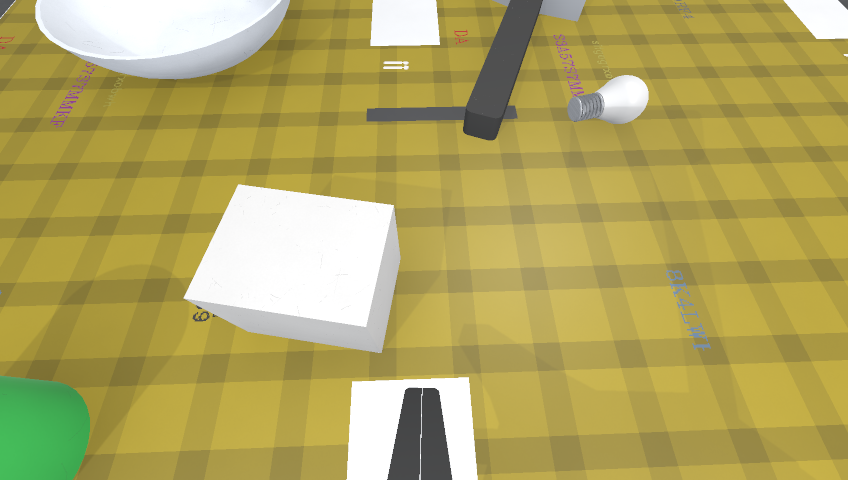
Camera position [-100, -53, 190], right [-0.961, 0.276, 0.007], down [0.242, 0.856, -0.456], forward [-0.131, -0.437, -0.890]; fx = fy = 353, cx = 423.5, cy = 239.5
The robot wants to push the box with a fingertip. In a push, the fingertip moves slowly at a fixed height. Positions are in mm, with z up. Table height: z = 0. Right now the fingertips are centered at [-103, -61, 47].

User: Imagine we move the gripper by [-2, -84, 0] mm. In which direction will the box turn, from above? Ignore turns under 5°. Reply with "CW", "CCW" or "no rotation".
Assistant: CCW
